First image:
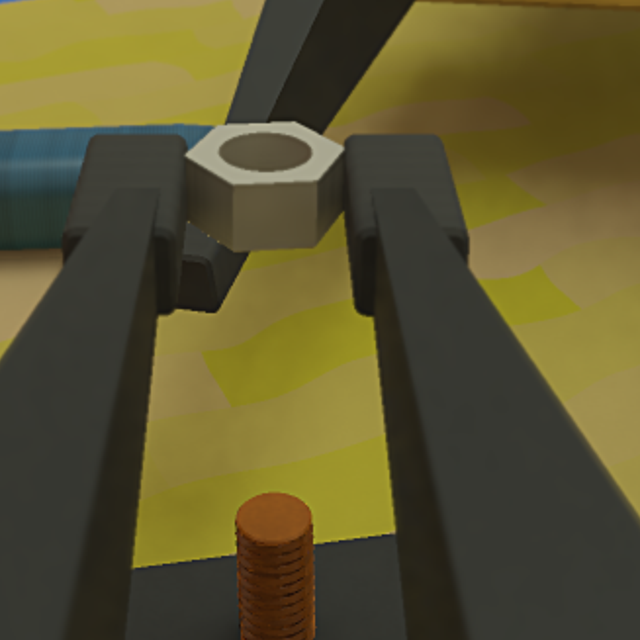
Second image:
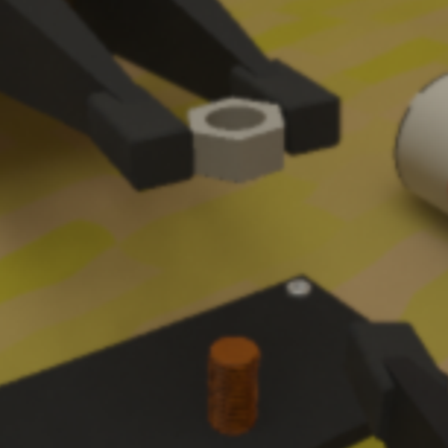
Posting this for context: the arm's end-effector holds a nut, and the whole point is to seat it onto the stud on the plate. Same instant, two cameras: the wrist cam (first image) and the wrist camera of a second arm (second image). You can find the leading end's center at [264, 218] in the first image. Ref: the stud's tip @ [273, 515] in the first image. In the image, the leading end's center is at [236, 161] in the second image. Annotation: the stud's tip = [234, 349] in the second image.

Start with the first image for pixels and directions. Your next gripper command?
Swing the nut's upper end 2° to the left, pivoting on its leading end. Then slide it straight on.
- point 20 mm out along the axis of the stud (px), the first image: [268, 343]
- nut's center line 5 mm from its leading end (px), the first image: [265, 169]
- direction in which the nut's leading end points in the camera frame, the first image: [-0.01, 0.94, 0.33]
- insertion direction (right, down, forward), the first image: [0.03, 0.94, 0.33]
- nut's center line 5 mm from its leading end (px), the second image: [235, 129]
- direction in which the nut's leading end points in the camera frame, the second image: [0.09, 0.86, 0.50]
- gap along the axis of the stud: 3.32 cm
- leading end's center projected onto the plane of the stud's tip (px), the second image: [234, 350]
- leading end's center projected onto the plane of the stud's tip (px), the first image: [273, 514]
